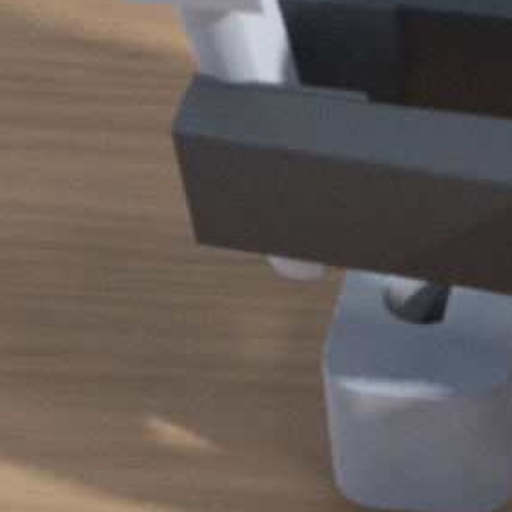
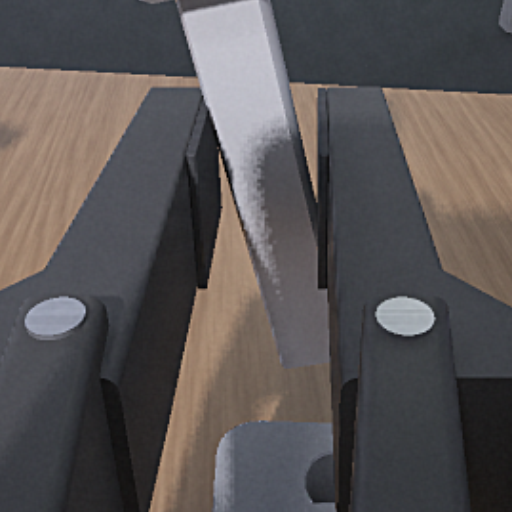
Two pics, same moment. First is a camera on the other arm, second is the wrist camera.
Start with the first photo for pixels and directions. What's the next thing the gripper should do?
Swing the gripped part's tail end 5° right and 17° farther from the camera, pivoting on its tip. Turn it 3° counterclockwise, as seen from its tail end. Move the gripped part 16.0 mm right and 1.3 mm farther from the camera. Then guide it straight in.
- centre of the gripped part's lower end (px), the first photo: (307, 242)
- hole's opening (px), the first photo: (424, 293)
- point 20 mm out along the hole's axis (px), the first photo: (419, 190)
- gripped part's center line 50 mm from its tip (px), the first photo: (236, 24)
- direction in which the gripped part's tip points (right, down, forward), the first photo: [0.06, 0.50, 0.86]
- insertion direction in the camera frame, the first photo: [0.00, 0.73, 0.68]
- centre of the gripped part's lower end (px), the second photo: (314, 350)
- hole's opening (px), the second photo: (343, 482)
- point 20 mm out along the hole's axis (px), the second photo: (361, 389)
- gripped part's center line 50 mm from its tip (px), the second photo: (241, 69)
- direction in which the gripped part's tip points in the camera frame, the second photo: [0.20, 0.86, 0.47]
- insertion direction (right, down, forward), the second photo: [-0.10, 0.87, 0.48]
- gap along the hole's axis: 13.2 mm
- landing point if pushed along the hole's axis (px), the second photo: (305, 408)
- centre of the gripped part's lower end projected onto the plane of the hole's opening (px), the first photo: (315, 309)
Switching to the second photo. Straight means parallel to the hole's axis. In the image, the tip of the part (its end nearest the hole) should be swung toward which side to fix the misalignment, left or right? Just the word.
left
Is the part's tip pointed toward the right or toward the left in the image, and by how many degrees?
Toward the right, 17°
